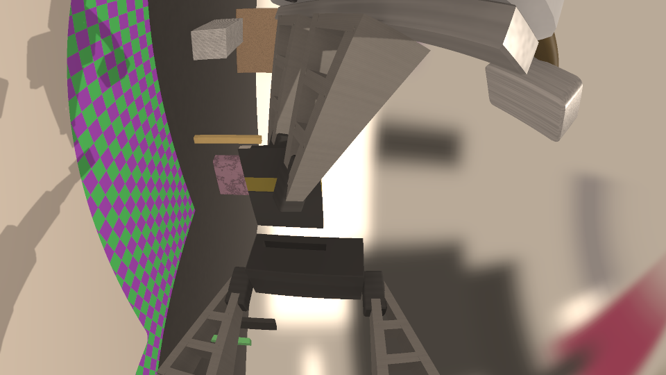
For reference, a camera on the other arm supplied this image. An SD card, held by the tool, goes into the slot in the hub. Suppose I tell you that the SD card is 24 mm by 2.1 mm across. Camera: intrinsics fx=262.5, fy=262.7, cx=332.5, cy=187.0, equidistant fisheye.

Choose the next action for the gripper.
It's lined up and straight, so push it straight in.

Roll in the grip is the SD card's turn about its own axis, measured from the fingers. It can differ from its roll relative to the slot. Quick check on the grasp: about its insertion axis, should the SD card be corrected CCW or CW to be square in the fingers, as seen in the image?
CCW

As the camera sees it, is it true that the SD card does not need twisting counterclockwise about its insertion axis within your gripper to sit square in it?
No

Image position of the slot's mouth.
(293, 245)

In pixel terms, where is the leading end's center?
(290, 225)

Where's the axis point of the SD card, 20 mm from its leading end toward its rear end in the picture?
(282, 180)

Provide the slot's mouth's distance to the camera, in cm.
10.3 cm

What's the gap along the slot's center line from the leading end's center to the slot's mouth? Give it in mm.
11 mm

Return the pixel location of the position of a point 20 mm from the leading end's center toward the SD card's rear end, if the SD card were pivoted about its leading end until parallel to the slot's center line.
(282, 180)

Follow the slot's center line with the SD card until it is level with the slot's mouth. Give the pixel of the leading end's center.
(293, 245)
